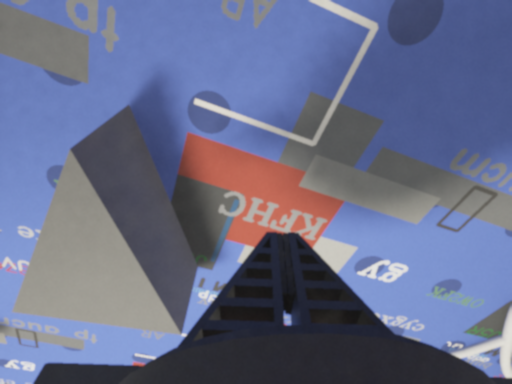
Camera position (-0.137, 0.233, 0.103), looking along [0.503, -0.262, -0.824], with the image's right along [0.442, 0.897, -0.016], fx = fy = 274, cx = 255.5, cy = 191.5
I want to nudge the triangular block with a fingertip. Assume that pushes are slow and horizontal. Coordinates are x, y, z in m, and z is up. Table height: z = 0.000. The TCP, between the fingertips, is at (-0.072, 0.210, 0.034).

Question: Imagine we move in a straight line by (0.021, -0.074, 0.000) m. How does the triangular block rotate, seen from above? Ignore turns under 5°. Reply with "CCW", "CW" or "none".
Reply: CW

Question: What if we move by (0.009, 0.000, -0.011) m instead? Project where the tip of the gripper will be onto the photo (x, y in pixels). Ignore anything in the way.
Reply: (288, 236)

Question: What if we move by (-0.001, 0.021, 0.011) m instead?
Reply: (347, 244)
